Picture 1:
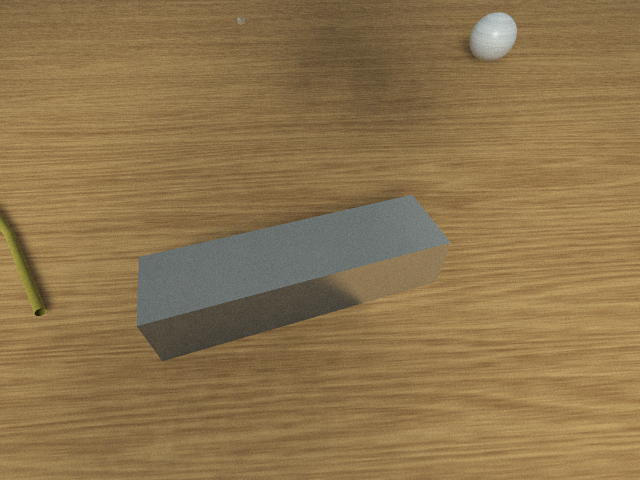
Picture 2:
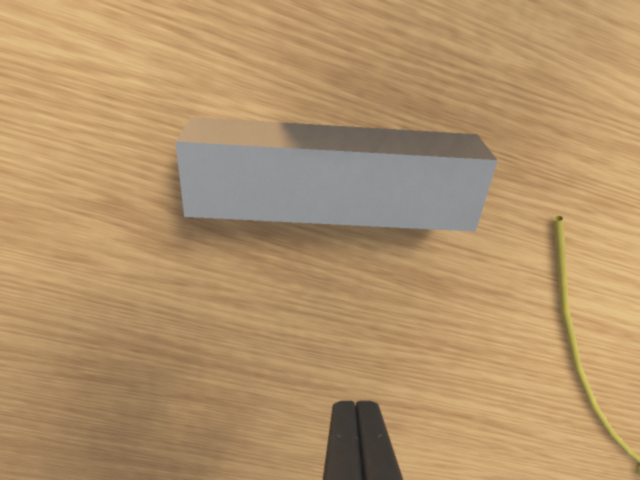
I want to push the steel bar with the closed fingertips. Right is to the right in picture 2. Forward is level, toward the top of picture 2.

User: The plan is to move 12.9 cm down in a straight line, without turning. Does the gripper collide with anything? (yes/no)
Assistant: yes
